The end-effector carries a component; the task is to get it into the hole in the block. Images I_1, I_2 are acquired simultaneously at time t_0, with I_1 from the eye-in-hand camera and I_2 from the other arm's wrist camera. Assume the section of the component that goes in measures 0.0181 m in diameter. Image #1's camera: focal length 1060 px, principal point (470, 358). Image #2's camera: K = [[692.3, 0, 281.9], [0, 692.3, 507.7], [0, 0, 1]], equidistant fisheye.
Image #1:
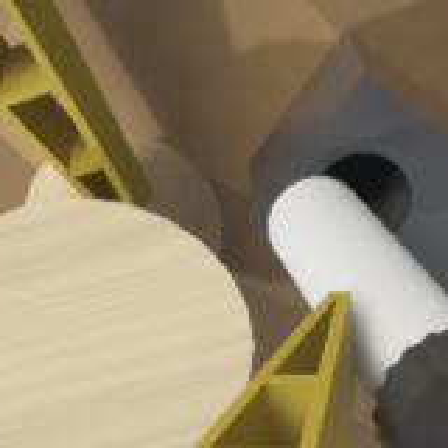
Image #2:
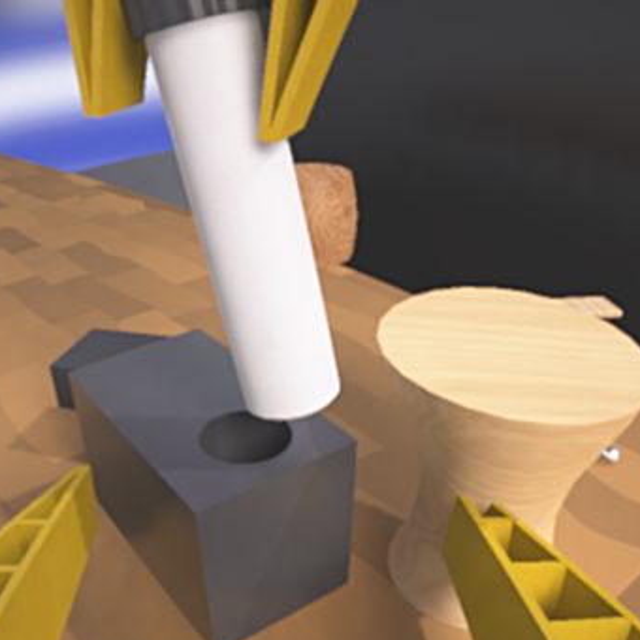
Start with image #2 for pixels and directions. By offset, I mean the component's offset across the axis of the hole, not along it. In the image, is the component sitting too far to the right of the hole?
Yes
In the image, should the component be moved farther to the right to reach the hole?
No
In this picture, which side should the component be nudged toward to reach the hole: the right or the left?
It should be nudged toward the left.
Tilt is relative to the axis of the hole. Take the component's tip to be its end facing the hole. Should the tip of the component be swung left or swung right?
It should be swung left.
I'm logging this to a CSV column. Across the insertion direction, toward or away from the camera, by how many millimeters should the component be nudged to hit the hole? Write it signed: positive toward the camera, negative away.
-3
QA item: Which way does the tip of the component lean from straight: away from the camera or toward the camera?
The tip leans 4° toward the camera.
